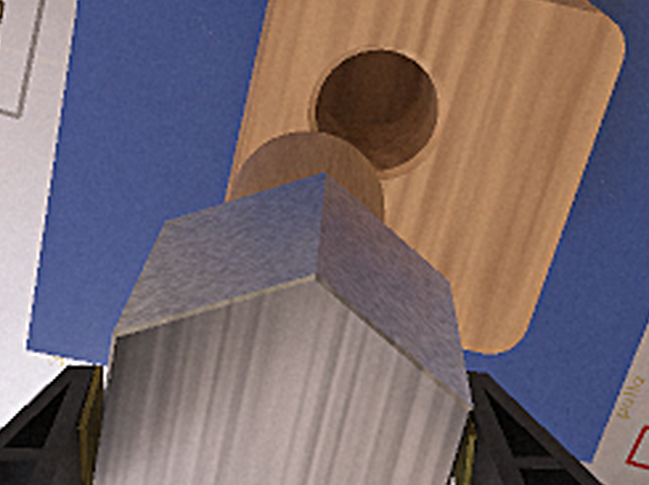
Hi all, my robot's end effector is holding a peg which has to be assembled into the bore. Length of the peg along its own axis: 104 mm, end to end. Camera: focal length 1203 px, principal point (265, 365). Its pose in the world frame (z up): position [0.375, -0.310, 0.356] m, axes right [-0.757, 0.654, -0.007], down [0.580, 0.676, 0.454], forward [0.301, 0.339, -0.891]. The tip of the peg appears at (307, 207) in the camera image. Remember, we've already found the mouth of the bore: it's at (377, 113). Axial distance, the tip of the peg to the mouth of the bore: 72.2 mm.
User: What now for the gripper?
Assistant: Swing the peg's tail end 3° right and 3° away from the camera, pivoting on its tip. Shift the peg 19.2 mm right and 4.4 mm away from the camera. Then guide it straight in.

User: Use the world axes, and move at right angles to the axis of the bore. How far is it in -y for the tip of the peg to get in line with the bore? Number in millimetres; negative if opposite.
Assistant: -13.3

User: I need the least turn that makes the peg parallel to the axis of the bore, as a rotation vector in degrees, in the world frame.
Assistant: [-4, -2, 0]

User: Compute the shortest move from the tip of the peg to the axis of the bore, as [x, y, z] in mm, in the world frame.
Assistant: [-14.6, 13.3, 0.0]
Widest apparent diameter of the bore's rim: 126 px
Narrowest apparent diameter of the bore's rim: 120 px
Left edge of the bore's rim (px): (316, 125)
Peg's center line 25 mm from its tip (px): (301, 248)
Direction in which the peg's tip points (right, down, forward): [0.07, -0.42, 0.90]
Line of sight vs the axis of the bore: 16°
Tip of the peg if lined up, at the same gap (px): (405, 209)
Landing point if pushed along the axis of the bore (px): (300, 111)
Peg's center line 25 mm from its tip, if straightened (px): (310, 253)
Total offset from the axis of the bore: 19.7 mm
